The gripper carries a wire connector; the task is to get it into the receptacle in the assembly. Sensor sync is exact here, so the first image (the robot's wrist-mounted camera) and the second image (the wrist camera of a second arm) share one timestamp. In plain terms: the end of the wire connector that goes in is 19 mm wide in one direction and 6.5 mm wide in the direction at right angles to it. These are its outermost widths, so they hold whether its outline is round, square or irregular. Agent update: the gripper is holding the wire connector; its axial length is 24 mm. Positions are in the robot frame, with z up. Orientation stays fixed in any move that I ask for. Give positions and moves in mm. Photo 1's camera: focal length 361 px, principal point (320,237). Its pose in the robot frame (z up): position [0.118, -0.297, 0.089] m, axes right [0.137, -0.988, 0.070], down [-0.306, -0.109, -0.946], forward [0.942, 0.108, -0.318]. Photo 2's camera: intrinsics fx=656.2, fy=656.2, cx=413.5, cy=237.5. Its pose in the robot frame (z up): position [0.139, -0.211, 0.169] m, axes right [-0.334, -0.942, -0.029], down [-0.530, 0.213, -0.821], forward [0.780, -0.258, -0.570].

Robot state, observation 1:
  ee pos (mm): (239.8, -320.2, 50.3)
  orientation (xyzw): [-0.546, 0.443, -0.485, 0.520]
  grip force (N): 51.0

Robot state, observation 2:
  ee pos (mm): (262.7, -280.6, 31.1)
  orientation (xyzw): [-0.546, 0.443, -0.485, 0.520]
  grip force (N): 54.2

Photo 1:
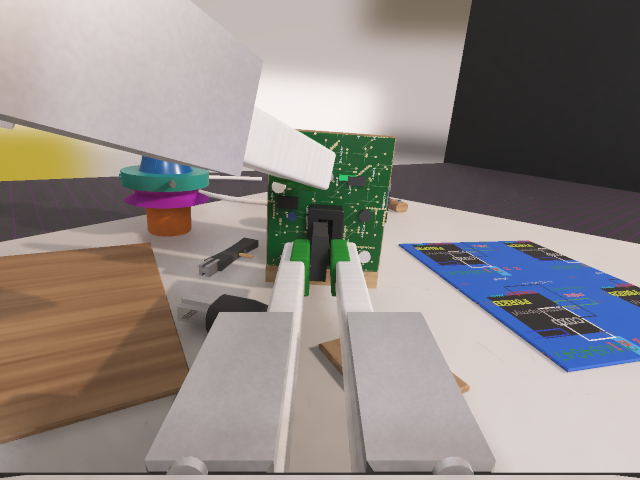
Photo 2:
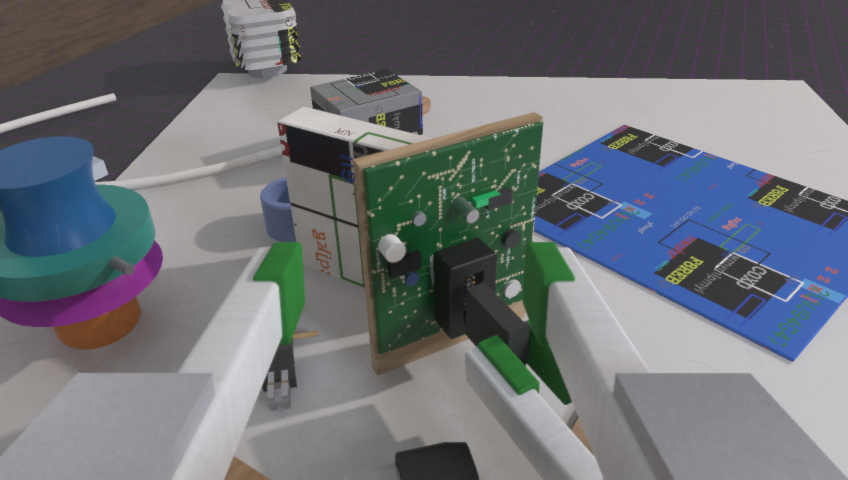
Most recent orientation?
[-0.546, 0.443, -0.485, 0.520]
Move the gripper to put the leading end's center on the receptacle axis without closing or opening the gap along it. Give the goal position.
(263.1, -283.1, 30.9)
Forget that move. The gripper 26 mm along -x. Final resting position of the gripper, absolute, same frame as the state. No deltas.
(236.7, -280.6, 31.1)
